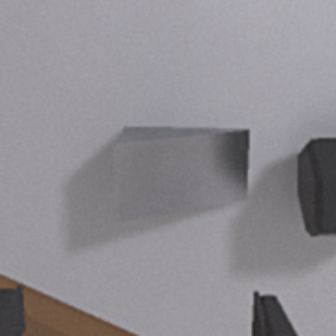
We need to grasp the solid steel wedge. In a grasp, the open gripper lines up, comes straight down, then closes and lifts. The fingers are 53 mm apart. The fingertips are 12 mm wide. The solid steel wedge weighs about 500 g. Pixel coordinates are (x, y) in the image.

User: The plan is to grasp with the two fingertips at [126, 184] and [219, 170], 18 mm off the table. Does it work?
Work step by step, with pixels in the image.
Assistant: Way in: a finger hits the solid steel wedge at [118, 188].
Answer: No.
